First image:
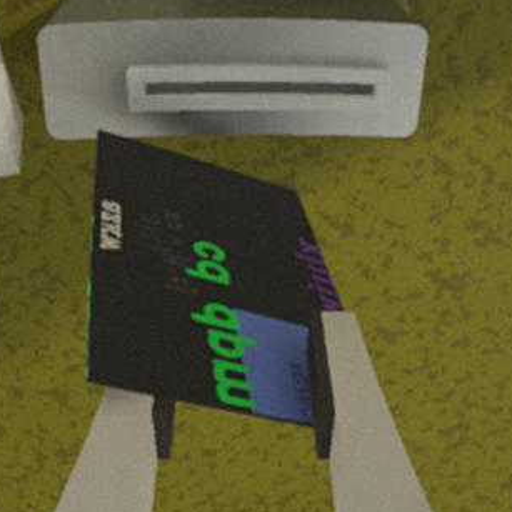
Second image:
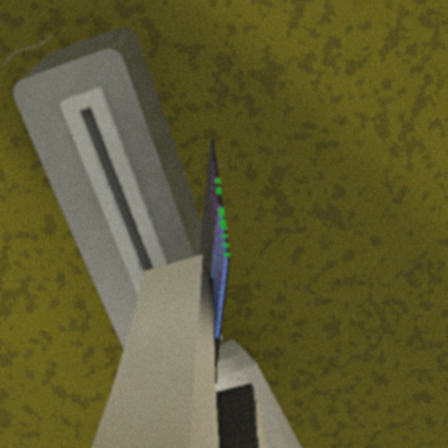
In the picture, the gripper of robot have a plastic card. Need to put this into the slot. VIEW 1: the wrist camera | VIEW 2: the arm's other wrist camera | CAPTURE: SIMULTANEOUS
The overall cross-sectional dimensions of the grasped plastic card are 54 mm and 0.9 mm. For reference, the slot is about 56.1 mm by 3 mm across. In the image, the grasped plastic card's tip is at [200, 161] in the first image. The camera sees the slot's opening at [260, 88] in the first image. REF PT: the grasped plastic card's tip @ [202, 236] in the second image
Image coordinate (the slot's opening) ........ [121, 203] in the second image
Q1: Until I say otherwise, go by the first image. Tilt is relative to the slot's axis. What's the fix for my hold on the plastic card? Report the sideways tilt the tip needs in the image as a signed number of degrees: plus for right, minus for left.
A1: 5°
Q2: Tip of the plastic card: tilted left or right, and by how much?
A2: Left by 5°
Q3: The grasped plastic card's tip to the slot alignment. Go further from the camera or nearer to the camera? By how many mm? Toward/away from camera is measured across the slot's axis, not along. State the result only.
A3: Nearer, 16.9 mm
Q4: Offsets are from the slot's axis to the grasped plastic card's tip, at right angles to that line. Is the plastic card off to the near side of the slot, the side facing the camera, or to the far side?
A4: far
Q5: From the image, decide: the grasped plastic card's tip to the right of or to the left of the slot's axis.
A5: Left
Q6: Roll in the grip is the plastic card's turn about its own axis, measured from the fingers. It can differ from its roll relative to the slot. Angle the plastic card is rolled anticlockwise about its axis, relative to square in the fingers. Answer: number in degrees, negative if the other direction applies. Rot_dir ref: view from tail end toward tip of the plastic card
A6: -24
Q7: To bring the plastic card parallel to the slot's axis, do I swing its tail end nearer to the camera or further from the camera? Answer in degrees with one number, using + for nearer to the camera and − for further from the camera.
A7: 3
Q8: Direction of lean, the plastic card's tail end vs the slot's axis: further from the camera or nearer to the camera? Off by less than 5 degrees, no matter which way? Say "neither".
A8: neither
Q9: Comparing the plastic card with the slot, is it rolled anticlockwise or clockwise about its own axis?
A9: Clockwise
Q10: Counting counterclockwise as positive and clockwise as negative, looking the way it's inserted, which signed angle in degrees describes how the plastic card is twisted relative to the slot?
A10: -23°
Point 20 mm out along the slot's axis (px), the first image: [267, 118]
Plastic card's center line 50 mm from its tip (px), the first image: [224, 279]
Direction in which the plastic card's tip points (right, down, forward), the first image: [-0.14, -0.66, 0.74]
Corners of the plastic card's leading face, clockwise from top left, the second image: [210, 144], [213, 144], [195, 320], [192, 320]
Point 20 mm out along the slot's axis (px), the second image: [113, 235]
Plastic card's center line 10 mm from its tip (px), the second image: [203, 249]
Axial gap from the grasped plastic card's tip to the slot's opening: 2.8 mm
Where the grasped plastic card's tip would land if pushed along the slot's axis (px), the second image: [202, 231]
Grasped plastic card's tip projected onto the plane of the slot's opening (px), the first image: [200, 156]
